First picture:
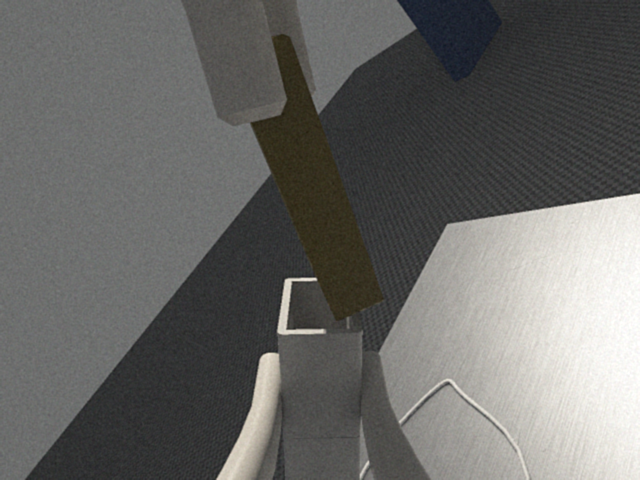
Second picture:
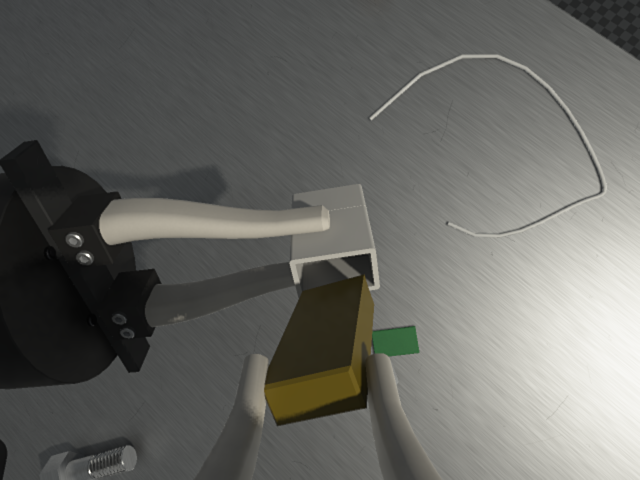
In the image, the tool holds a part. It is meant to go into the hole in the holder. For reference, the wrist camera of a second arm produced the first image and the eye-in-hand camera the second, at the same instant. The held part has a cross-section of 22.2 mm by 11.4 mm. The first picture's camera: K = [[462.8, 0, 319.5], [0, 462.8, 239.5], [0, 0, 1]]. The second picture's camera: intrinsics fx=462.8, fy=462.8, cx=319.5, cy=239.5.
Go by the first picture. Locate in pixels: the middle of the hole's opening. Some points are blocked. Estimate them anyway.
(319, 302)
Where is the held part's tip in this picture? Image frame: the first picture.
(347, 289)
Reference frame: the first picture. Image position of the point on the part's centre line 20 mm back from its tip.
(318, 216)
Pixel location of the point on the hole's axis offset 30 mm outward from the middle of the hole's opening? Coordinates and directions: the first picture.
(317, 178)
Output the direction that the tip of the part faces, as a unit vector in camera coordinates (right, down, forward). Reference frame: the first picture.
[0.34, 0.84, 0.42]
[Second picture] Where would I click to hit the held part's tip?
(338, 296)
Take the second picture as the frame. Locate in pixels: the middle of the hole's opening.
(335, 275)
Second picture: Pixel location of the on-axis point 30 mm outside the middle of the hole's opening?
(342, 341)
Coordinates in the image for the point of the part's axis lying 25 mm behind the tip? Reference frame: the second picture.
(329, 331)
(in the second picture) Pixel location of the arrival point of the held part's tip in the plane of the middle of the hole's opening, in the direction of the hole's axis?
(337, 290)
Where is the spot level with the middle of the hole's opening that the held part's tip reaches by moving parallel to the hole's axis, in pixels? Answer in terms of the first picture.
(347, 302)
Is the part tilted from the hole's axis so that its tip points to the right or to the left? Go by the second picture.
right
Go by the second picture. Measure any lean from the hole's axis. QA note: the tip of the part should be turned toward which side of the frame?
Left
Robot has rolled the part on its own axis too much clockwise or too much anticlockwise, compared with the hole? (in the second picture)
anticlockwise
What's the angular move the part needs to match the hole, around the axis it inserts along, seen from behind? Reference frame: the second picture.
11 degrees clockwise
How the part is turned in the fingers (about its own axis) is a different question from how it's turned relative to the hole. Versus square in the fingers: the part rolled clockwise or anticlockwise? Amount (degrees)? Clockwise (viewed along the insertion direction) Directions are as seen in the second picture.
19° anticlockwise
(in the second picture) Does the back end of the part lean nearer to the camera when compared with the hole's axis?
yes
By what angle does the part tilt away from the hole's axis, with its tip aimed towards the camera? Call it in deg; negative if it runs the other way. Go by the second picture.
-19
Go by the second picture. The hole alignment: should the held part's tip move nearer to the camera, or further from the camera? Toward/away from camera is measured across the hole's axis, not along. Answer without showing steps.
nearer
